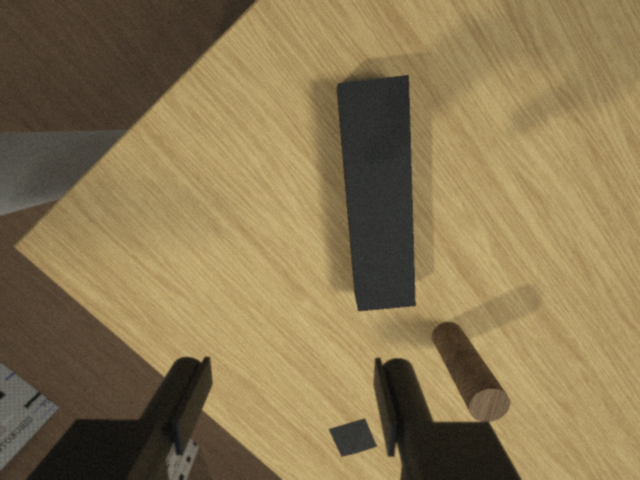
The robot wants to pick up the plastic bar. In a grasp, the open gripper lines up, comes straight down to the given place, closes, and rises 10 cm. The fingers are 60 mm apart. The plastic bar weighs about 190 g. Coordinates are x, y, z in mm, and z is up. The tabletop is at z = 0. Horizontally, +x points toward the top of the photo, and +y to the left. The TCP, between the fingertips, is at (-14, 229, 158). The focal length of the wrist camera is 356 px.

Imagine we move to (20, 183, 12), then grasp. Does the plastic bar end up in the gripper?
Yes
